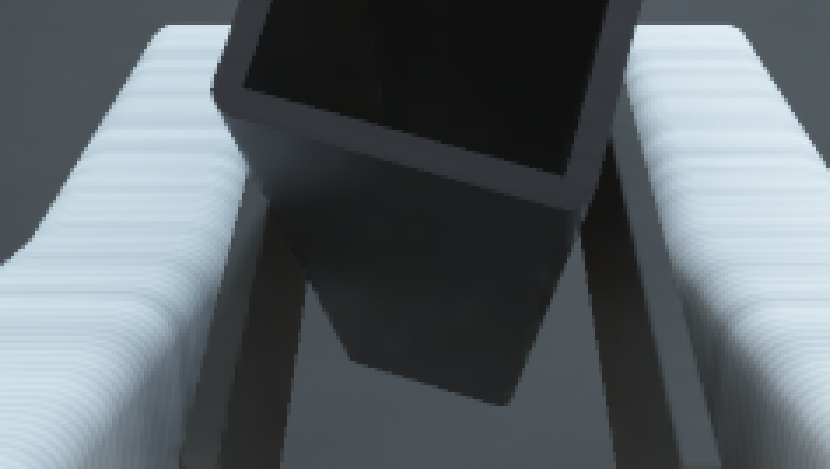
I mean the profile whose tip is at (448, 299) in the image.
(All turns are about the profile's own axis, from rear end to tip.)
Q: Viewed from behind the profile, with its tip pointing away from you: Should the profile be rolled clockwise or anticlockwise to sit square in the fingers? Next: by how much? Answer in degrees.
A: anticlockwise, 16 degrees

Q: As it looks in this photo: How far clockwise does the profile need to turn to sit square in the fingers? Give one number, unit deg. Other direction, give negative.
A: -16

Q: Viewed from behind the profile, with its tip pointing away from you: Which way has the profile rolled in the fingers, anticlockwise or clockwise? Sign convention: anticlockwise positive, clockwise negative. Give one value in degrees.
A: -16
